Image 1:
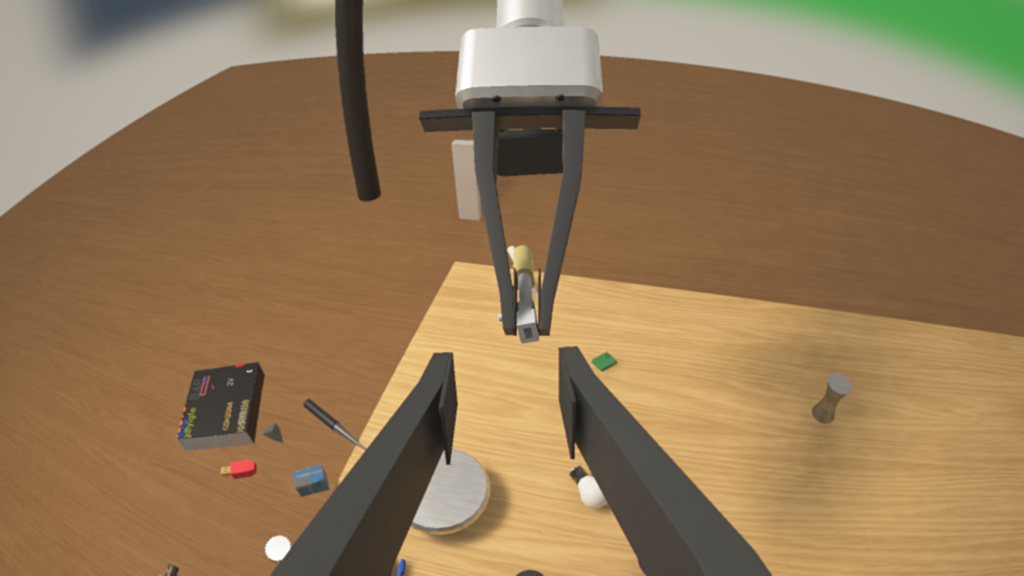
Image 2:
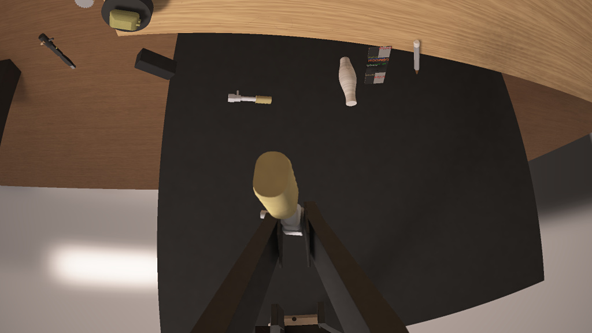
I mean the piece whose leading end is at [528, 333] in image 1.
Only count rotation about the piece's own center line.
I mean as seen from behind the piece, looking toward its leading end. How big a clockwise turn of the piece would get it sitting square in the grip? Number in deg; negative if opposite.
-8
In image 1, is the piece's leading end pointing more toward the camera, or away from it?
Toward
